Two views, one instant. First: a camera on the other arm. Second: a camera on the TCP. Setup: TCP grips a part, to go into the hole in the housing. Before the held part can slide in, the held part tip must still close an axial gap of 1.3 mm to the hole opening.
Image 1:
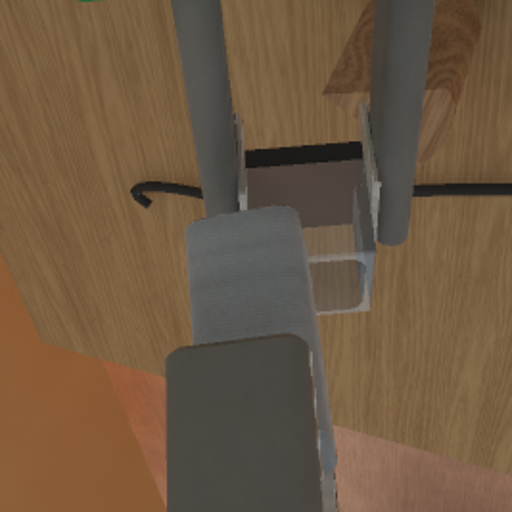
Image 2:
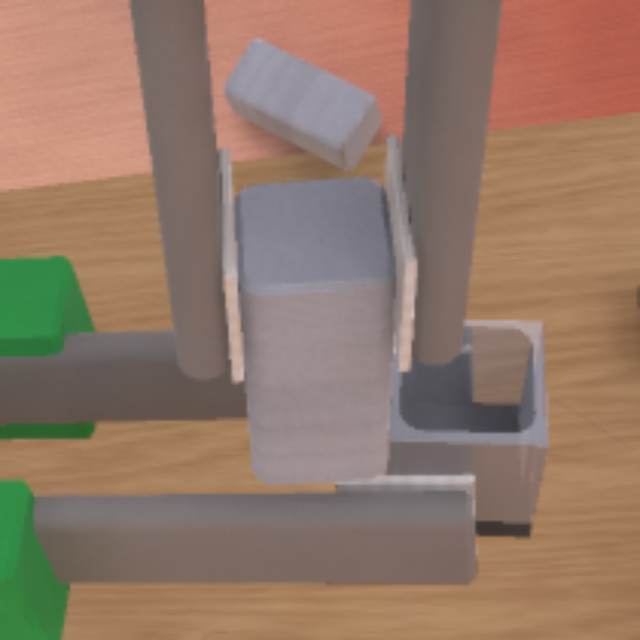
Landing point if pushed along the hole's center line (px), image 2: [316, 437]
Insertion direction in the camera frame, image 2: [0.08, 0.57, 0.82]
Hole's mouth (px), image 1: [314, 288]
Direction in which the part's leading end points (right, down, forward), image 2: [0.08, 0.60, 0.79]
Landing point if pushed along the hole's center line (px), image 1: [247, 232]
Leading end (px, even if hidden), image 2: [316, 432]
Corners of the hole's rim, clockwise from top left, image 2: [401, 324], [532, 328], [536, 434], [399, 429]
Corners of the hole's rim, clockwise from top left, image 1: [261, 266], [367, 258], [362, 308], [266, 315]
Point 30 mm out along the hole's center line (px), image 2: [484, 226]

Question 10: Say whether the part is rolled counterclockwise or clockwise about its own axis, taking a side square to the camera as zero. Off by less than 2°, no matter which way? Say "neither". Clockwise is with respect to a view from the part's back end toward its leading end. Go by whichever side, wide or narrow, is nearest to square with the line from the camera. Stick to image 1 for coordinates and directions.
Counterclockwise

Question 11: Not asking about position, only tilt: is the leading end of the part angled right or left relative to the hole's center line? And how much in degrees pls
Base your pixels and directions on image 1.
Left, 2°
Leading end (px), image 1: [247, 239]

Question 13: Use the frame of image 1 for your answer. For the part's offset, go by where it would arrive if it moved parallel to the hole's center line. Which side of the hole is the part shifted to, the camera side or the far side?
The camera side, 19.9 mm.

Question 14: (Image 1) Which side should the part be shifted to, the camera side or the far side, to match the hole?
The far side, 19.9 mm.
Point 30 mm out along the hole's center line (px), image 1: [330, 447]

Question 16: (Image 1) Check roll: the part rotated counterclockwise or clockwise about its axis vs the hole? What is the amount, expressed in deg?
Counterclockwise, 7°

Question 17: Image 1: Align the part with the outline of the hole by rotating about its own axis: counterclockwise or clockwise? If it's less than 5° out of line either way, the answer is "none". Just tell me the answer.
Clockwise
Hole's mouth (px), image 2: [466, 377]
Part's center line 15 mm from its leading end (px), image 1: [256, 321]
